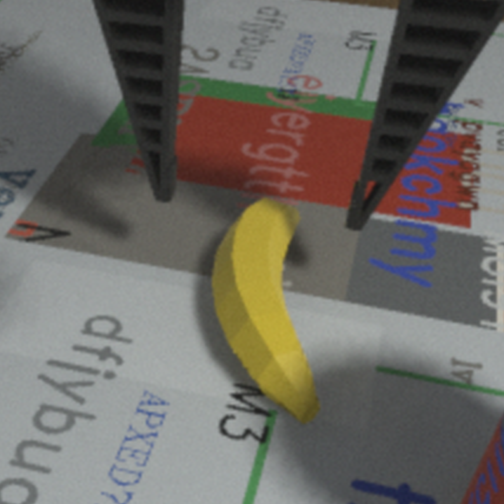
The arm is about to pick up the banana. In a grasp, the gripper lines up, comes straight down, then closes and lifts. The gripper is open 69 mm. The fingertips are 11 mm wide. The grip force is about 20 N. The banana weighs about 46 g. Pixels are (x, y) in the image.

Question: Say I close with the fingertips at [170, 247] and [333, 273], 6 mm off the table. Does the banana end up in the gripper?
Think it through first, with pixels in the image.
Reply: Way in: clear.
The fingers overlap it by 17 mm from their tips.
Width at the pads: 27 mm
Once gripped, the pads press on it head-on.
Weight: about 46 g
Center of mass: [259, 284], 24 mm horizontally from the middle of where it's gripped
The pads can hold that.
Answer: Yes.
